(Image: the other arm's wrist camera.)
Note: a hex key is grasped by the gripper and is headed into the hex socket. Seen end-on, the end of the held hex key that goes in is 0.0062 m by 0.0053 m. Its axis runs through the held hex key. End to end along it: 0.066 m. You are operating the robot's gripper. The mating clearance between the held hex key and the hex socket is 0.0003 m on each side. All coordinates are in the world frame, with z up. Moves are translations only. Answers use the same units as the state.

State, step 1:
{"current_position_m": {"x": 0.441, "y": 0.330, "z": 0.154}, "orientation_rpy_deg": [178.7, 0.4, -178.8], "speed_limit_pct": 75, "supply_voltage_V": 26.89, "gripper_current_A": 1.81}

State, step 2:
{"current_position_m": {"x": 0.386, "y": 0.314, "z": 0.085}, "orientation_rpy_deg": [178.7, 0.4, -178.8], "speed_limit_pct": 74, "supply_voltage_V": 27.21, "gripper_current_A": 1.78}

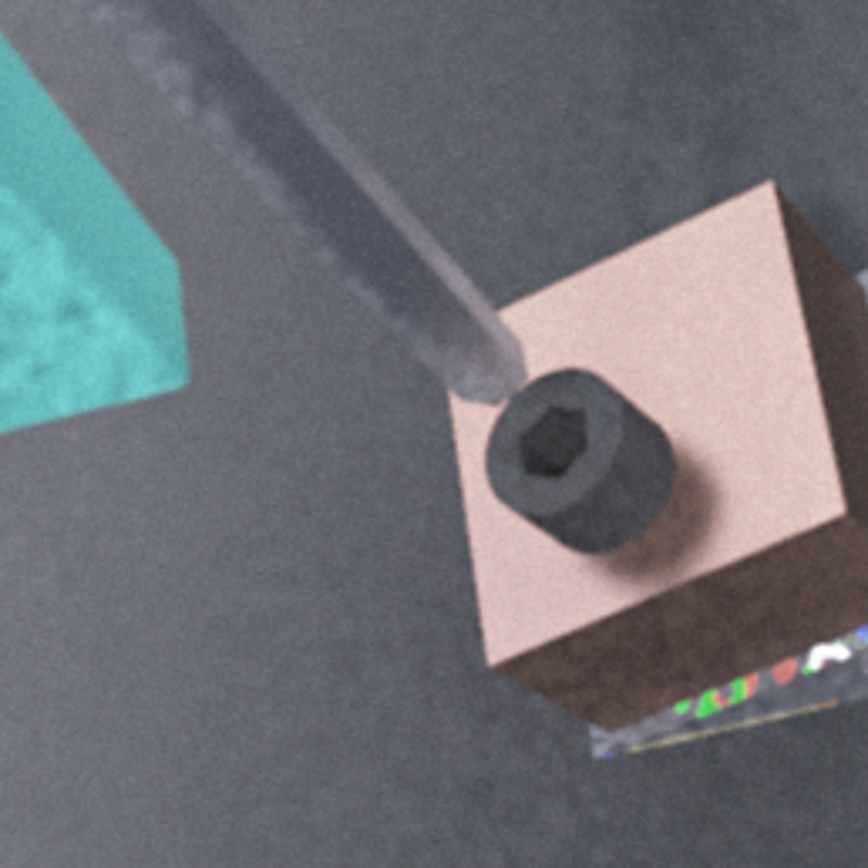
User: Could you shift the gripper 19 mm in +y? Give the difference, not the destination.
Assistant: {"x": 0.000, "y": 0.019, "z": 0.000}
